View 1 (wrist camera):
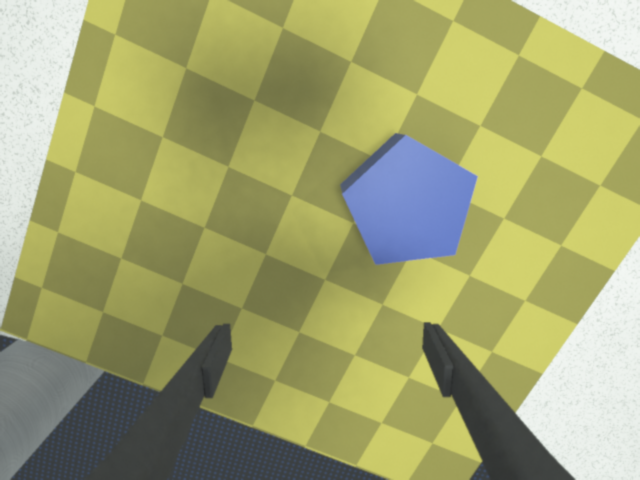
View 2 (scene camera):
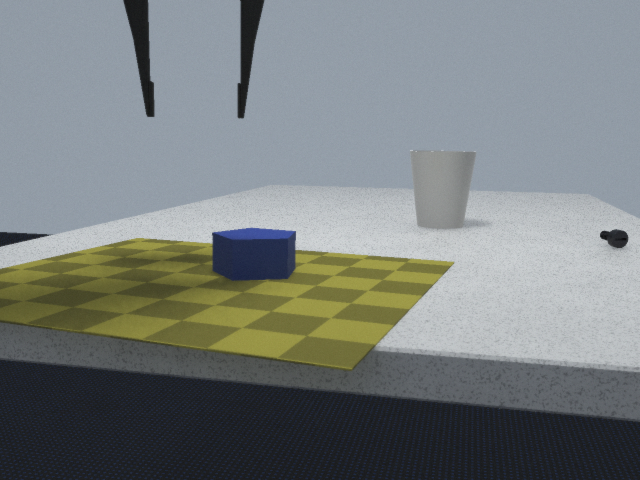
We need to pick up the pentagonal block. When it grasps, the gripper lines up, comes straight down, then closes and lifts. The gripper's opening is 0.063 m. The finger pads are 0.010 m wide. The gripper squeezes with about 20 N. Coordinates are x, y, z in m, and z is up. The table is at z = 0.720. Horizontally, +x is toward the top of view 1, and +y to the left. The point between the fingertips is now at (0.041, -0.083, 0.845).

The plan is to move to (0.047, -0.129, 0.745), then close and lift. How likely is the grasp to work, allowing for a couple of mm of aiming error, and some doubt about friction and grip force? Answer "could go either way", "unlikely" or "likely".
likely

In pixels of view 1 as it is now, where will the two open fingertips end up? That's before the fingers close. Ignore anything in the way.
(353, 237) and (467, 236)
